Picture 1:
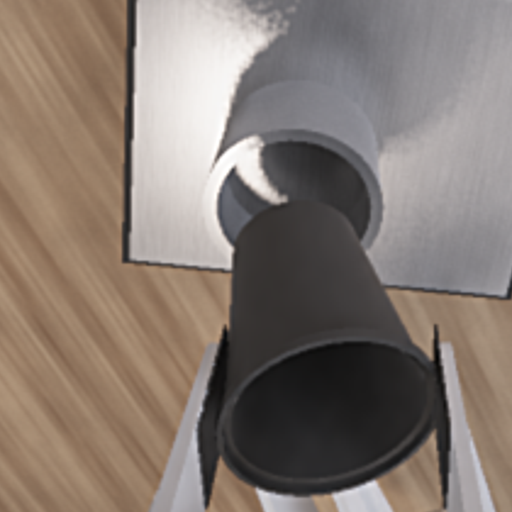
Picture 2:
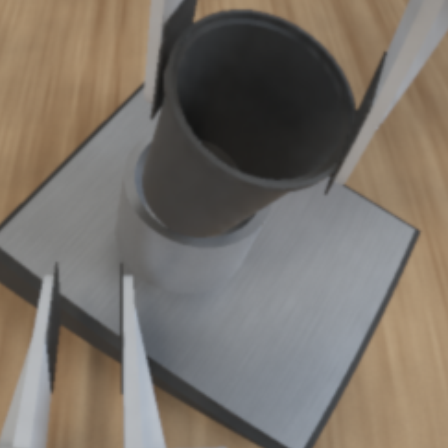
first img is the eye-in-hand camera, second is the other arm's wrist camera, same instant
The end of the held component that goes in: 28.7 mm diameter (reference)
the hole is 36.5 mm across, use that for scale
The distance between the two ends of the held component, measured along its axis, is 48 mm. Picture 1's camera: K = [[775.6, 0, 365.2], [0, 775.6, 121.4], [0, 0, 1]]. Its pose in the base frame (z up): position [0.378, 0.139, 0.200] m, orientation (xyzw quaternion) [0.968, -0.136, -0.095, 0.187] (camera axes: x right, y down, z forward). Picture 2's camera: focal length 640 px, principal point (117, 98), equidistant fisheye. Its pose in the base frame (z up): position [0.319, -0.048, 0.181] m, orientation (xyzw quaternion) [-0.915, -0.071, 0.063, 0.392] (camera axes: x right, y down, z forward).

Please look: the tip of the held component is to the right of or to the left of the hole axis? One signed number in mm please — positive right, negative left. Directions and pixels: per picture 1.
+1.0
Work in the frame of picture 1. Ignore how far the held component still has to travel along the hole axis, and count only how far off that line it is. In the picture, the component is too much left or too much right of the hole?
Too much right
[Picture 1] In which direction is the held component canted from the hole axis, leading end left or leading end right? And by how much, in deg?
left, 11°
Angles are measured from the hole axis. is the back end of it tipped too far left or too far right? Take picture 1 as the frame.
right
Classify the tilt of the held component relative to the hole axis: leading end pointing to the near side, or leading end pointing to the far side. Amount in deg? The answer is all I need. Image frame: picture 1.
near side, 5°
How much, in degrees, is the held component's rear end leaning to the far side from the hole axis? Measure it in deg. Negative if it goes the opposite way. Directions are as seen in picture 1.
+5
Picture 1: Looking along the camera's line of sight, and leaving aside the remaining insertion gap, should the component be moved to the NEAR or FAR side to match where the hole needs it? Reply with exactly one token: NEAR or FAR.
NEAR
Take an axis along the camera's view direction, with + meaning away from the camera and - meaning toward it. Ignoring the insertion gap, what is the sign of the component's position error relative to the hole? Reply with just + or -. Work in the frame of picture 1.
+
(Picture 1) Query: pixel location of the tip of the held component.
(294, 250)
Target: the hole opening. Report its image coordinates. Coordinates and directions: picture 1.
(293, 210)
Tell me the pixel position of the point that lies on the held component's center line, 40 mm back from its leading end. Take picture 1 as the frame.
(325, 385)
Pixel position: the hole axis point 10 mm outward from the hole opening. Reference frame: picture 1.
(291, 233)
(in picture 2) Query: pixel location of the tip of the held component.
(195, 185)
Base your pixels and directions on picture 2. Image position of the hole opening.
(200, 180)
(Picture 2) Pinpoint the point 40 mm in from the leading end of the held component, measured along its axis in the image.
(251, 112)
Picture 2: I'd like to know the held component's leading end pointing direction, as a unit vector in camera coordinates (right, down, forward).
[-0.19, 0.50, 0.85]
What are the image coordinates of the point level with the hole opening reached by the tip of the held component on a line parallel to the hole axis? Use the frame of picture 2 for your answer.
(190, 198)
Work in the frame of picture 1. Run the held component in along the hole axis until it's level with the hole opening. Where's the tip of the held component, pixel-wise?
(296, 235)
